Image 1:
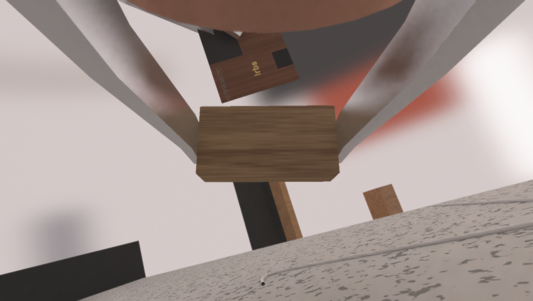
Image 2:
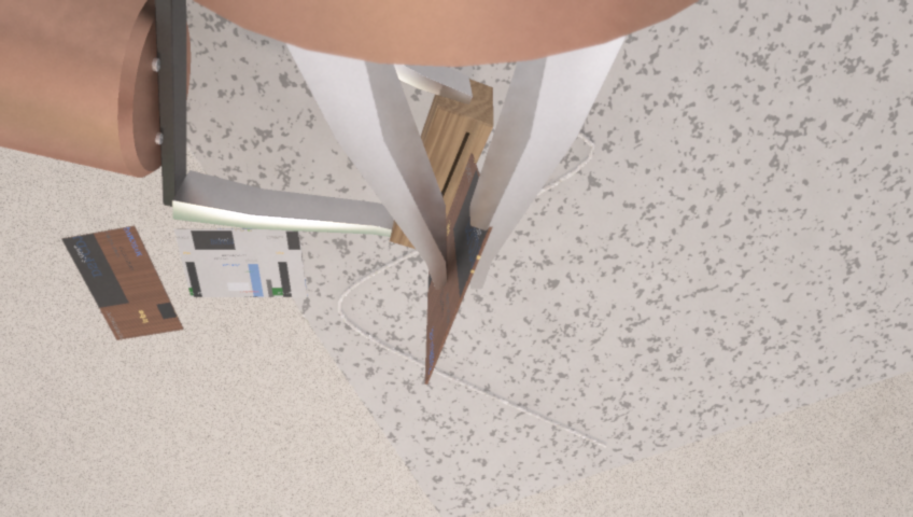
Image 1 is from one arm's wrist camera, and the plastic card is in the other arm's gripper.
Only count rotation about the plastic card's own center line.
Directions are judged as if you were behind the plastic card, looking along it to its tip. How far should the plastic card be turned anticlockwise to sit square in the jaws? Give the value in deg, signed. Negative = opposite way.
21
